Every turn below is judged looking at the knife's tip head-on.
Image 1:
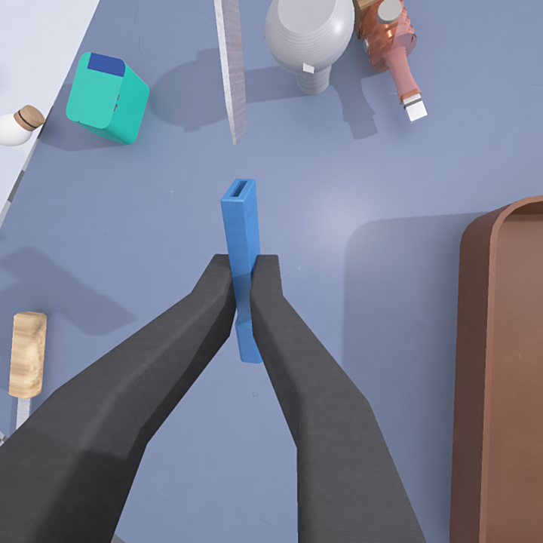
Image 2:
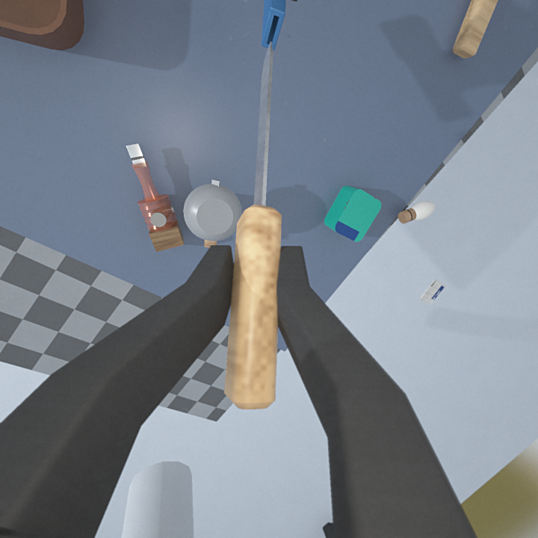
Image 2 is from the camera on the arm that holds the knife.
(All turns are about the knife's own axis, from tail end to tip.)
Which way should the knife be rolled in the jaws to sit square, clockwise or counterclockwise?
Clockwise
